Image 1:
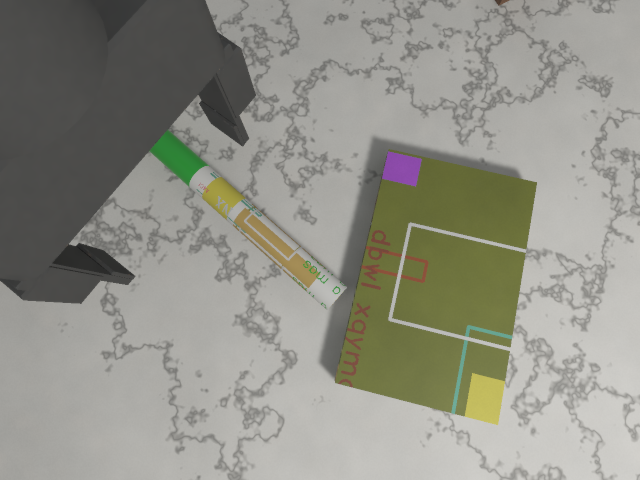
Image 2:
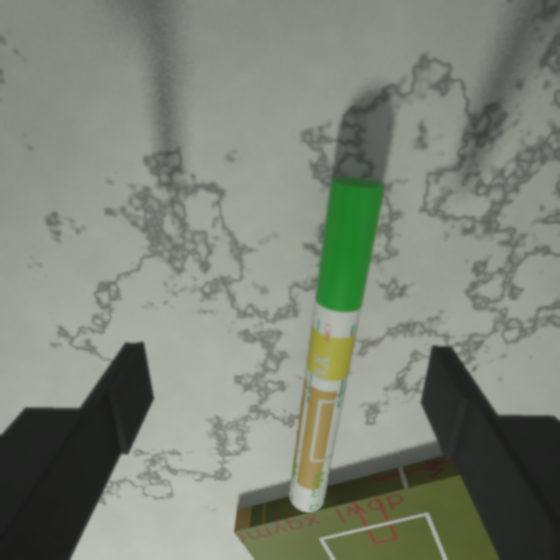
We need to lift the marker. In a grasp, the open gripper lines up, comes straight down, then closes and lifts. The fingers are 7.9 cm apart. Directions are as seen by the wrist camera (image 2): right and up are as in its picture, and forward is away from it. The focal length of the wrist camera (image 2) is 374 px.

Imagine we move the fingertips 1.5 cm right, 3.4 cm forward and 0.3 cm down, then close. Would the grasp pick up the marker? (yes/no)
yes

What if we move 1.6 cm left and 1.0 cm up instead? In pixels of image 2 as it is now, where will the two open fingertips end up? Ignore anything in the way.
[96, 335] and [370, 338]

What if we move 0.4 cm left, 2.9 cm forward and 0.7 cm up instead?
[167, 331] and [384, 333]

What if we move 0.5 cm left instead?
[134, 370] and [408, 374]

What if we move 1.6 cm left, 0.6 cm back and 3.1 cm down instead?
[82, 490] and [372, 496]

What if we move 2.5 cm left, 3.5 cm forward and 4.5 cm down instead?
[116, 465] and [323, 469]
